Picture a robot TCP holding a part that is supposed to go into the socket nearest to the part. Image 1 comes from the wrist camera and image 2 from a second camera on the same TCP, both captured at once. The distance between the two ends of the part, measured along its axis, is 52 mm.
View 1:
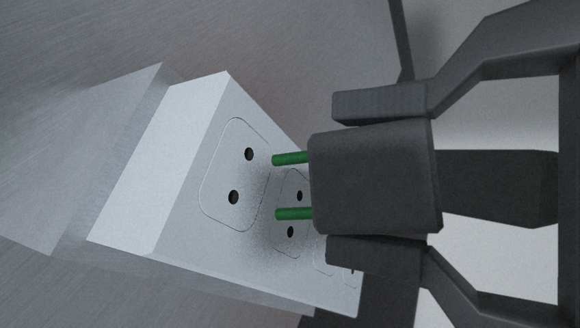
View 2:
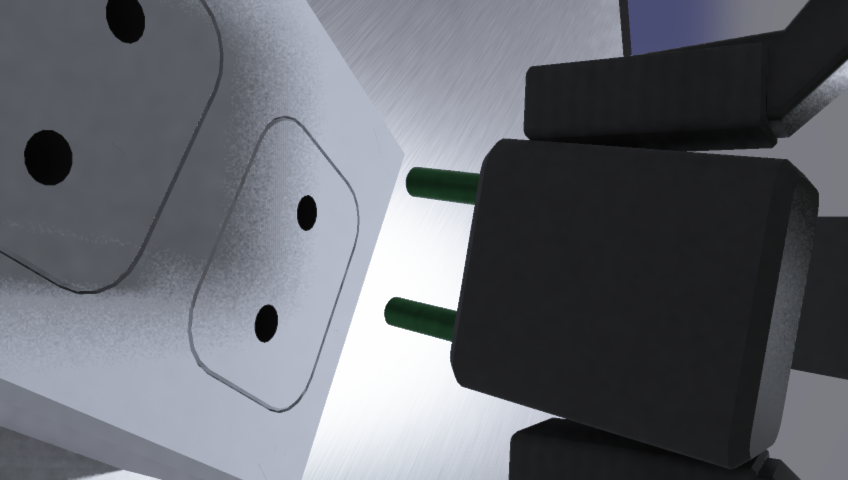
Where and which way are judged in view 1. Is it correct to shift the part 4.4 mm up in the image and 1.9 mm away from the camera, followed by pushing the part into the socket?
Not yet. Tilt the part's back end 6° down in the image and 10° toward the camera, pivoting on its tip. Roll it 25° clockwise, as seen from its back end. Then make that move, and slide it straight in.
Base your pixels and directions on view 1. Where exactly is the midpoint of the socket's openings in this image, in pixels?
[241, 174]
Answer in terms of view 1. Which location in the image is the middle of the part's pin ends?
[275, 187]
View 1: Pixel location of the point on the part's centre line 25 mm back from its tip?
[344, 181]
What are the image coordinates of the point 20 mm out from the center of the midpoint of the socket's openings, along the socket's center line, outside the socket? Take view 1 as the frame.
[282, 175]
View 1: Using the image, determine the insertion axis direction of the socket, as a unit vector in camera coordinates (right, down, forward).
[-0.83, 0.02, 0.56]
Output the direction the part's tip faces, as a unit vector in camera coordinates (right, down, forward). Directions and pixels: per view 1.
[-0.91, 0.11, 0.40]
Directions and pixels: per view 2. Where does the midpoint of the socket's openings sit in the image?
[287, 266]
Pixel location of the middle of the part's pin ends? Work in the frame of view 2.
[401, 246]
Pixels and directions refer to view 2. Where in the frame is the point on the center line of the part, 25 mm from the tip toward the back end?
[557, 275]
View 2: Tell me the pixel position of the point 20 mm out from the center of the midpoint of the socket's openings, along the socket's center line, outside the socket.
[404, 276]
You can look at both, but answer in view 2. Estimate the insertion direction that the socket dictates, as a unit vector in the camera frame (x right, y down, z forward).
[-0.90, -0.06, 0.43]
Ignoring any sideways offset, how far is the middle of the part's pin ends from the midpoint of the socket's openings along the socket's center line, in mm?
18.2 mm
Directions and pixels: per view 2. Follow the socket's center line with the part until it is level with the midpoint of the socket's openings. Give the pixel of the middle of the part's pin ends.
[297, 238]
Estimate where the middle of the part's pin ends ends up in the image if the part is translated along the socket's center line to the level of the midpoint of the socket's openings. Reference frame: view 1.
[237, 186]
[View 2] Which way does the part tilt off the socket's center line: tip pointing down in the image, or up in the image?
up
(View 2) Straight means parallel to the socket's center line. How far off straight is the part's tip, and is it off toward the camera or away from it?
10°, away from the camera
